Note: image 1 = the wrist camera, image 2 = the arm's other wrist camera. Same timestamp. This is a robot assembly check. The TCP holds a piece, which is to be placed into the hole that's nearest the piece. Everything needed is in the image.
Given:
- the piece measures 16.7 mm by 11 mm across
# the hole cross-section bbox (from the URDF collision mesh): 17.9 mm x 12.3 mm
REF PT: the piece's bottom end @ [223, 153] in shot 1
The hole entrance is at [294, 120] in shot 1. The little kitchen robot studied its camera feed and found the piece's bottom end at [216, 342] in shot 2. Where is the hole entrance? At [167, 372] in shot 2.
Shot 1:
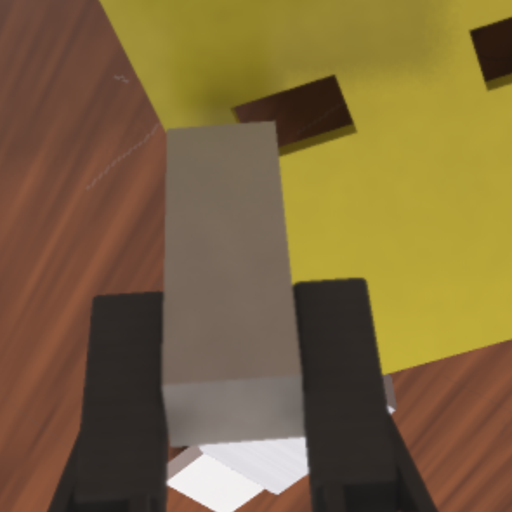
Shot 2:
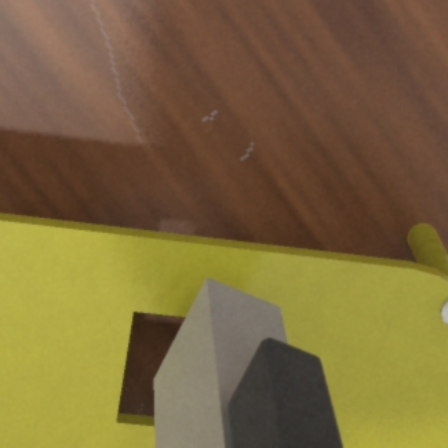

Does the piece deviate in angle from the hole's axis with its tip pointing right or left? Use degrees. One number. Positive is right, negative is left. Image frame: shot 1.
-0.3
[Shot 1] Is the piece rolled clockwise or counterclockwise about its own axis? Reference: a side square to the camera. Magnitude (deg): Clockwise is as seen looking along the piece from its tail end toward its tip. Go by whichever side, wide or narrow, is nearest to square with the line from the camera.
Counterclockwise, 2.0 deg
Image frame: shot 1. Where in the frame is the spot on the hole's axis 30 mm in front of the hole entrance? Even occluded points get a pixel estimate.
[308, 239]
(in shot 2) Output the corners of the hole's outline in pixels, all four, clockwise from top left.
[133, 311], [218, 320], [199, 430], [116, 422]
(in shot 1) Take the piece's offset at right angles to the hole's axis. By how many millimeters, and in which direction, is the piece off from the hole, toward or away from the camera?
1.9 mm toward the camera
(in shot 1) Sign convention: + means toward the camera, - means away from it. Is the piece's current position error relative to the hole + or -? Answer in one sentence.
The error is +.
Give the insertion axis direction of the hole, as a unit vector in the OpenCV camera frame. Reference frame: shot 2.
[-0.11, -0.26, 0.96]
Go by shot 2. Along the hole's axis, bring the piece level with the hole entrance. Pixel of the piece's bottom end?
[213, 308]
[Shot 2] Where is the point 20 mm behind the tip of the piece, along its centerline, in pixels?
[225, 422]
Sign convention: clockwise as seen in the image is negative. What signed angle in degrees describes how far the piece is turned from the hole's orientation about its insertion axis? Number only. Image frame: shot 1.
-16.8
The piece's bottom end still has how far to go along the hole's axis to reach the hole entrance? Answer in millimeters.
10.2 mm
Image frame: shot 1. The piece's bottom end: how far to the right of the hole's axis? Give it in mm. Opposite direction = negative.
-11.7
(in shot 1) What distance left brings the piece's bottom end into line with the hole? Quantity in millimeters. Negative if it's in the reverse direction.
-11.7
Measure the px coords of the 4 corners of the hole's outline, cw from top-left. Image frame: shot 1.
[230, 108], [334, 74], [357, 132], [255, 164]
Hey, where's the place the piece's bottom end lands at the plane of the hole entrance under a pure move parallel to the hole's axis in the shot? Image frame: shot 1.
[222, 116]
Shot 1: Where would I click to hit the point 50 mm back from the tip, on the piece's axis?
[233, 392]
